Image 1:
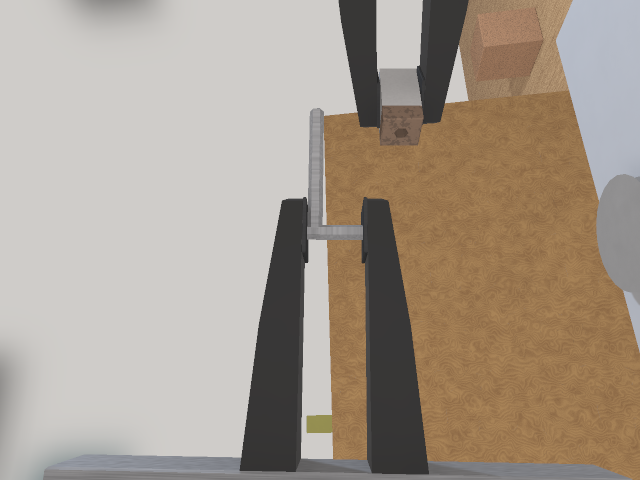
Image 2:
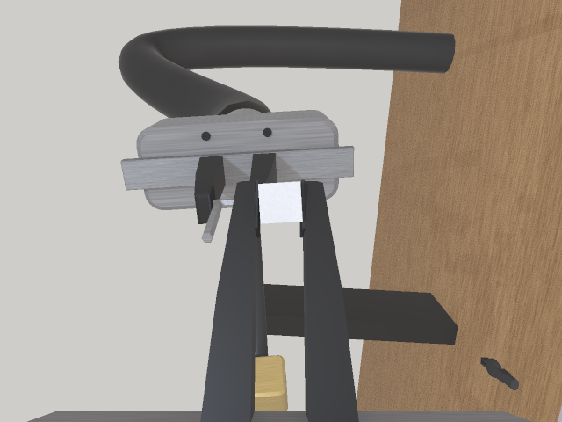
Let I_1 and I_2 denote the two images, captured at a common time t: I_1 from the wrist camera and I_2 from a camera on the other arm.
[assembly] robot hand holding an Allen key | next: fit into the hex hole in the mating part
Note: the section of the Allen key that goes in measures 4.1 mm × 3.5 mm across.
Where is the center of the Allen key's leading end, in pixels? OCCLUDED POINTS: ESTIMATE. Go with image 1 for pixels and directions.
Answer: (316, 111)
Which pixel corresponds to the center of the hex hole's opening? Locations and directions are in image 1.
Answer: (401, 133)
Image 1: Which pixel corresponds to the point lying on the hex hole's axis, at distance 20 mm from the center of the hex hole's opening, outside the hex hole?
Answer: (406, 182)
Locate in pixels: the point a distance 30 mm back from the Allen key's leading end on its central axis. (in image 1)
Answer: (315, 210)
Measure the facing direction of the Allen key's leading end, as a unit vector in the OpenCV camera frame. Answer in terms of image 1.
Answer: [0.01, -0.96, 0.26]
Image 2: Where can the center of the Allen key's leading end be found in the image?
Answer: (207, 238)
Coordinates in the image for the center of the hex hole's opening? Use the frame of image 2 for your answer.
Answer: (279, 202)
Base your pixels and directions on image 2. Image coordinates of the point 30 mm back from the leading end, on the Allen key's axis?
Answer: (216, 208)
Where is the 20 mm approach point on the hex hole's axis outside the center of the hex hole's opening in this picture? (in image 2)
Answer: (278, 202)
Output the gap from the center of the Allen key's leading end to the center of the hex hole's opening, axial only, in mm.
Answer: 2.3 mm
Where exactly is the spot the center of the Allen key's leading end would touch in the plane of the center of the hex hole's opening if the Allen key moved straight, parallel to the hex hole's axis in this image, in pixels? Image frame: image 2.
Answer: (206, 238)
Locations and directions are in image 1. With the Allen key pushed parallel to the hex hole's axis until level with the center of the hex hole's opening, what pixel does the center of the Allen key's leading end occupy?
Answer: (317, 105)
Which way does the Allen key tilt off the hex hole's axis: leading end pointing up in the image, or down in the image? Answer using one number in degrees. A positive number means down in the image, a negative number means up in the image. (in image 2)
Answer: 19
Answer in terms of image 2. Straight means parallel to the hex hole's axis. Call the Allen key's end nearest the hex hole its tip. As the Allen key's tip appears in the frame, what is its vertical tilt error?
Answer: Tip tilted down
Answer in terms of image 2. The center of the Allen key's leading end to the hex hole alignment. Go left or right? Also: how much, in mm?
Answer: right, 24.7 mm
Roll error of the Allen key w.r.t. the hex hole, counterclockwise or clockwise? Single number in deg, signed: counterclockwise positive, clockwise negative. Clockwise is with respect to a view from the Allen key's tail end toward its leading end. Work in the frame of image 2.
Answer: 0
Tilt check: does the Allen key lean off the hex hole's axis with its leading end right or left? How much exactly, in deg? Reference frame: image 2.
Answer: right, 1°
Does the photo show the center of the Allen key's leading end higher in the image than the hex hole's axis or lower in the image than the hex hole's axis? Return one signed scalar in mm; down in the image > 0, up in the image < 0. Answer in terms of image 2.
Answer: 12.2
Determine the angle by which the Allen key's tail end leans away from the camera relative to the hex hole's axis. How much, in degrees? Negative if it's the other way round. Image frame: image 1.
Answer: 19
